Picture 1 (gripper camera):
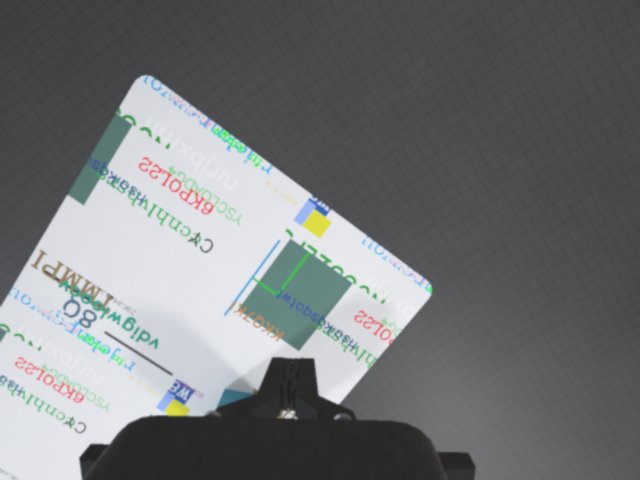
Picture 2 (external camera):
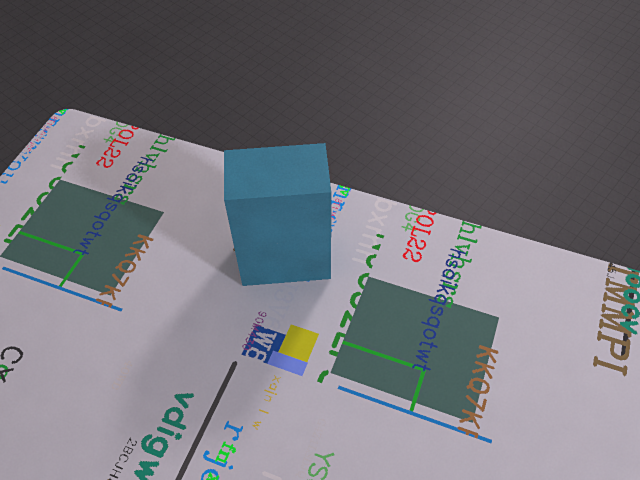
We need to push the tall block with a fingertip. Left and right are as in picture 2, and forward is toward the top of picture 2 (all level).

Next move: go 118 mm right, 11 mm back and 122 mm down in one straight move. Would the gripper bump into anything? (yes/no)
yes
